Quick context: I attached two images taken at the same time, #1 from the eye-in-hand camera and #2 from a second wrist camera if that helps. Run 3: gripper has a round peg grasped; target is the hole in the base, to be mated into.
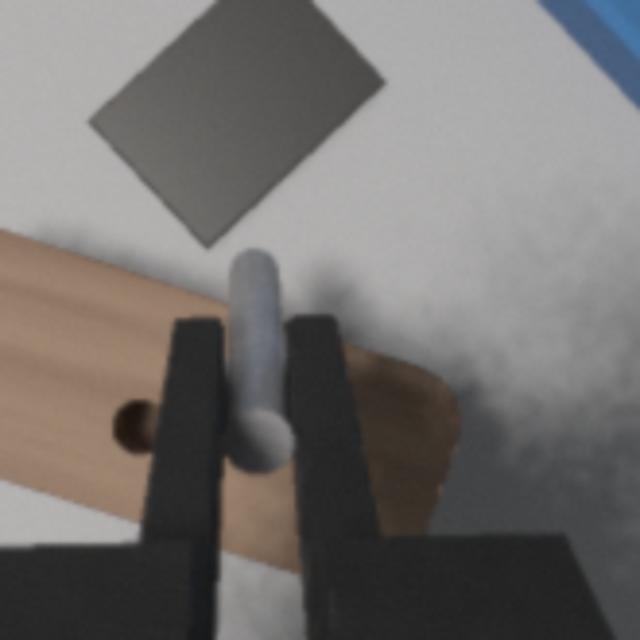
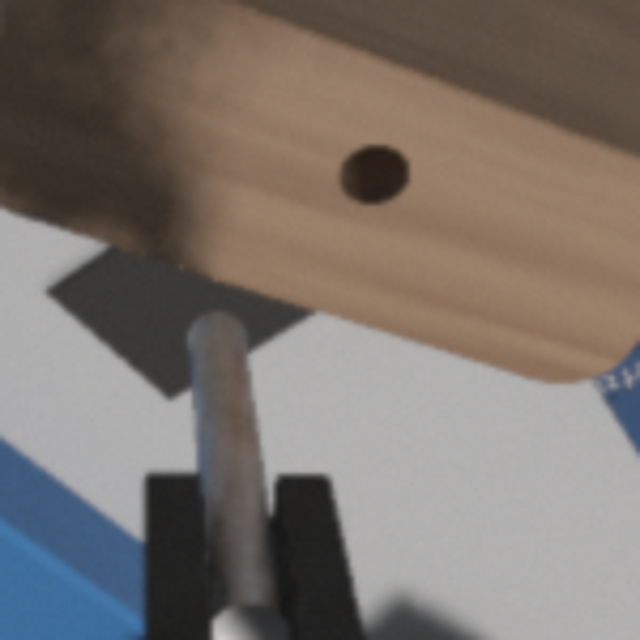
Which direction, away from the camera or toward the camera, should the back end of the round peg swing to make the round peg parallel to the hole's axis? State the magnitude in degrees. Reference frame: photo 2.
18 degrees away
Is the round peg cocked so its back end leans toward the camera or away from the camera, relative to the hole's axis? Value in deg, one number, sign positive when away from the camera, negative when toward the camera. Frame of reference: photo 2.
-18
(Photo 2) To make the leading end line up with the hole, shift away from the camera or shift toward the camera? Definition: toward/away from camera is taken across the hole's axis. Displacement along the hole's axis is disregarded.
Toward
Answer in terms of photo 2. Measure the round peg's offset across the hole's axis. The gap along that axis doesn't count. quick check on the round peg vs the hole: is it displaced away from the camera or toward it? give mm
away from the camera, 17.6 mm
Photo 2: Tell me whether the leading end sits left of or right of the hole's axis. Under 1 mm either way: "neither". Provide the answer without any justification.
Left
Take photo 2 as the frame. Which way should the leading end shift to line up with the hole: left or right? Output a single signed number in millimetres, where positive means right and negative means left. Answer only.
18.4
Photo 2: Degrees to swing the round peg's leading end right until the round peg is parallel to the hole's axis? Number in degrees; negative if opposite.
3
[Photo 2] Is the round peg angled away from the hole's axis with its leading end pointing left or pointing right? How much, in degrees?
3 degrees left
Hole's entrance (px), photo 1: (140, 427)
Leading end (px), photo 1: (254, 272)
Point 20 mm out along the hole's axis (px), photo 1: (128, 434)
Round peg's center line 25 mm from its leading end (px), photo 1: (255, 328)
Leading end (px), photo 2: (216, 338)
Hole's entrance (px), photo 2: (374, 175)
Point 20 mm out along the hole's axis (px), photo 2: (390, 300)
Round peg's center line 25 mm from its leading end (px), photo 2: (227, 439)
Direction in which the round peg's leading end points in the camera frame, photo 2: [-0.07, -0.55, 0.84]
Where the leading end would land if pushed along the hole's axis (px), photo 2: (216, 316)
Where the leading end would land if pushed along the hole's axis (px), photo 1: (254, 274)
